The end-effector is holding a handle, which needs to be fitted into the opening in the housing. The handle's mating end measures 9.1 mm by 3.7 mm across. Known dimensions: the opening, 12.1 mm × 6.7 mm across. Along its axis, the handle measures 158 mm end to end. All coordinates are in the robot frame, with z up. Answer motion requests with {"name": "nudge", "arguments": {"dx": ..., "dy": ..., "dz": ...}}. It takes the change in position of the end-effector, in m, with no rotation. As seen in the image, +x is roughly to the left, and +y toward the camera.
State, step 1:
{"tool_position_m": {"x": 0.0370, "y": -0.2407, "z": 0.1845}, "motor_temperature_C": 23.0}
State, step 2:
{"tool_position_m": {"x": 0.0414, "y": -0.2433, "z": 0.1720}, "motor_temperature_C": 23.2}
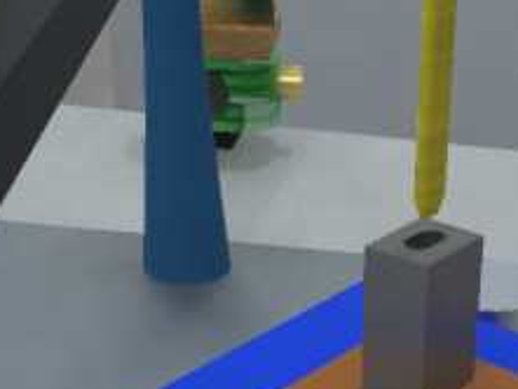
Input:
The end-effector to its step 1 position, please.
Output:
{"name": "nudge", "arguments": {"dx": -0.0044, "dy": 0.0026, "dz": 0.0125}}
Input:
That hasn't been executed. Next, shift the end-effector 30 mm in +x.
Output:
{"name": "nudge", "arguments": {"dx": 0.0300, "dy": 0.0000, "dz": 0.0000}}
